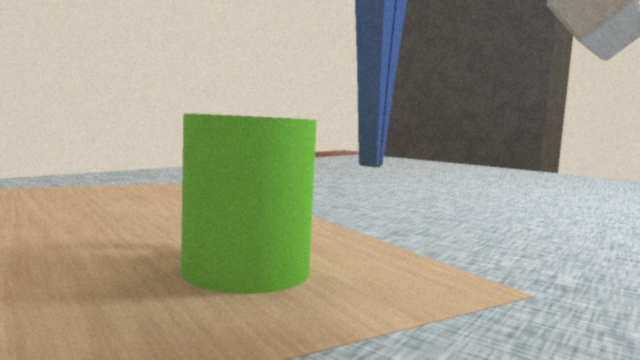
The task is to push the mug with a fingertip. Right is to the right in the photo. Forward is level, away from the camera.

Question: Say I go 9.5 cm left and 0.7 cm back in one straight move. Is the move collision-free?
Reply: No
